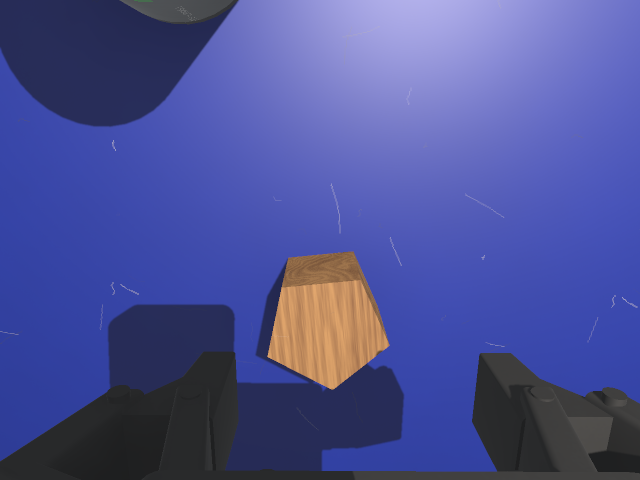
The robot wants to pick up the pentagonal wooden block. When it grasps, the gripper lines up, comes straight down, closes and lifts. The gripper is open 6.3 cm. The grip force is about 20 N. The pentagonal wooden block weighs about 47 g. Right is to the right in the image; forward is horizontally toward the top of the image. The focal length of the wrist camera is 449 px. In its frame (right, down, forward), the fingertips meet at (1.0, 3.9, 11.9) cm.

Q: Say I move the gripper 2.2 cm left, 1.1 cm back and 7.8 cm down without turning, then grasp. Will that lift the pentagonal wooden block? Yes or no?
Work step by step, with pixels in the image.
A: Open fingertips: (220, 306) and (364, 307)
Their height above the table: 3.6 cm
Way in: a finger hits the pentagonal wooden block at (383, 334).
Answer: No

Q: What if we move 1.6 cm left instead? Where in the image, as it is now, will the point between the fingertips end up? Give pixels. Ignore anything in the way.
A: (294, 388)

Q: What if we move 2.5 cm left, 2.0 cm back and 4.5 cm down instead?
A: (279, 365)

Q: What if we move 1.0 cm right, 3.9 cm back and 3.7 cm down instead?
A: (373, 422)

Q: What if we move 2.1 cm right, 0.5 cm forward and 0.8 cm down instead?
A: (429, 355)
